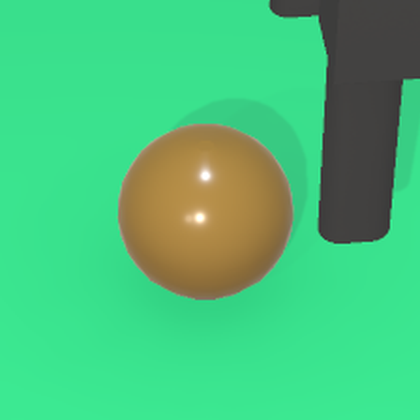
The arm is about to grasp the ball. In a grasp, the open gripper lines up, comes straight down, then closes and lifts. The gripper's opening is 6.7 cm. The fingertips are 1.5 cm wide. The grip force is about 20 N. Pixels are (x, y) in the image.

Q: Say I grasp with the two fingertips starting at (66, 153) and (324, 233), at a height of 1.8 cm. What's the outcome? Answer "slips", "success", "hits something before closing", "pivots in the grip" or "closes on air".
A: success
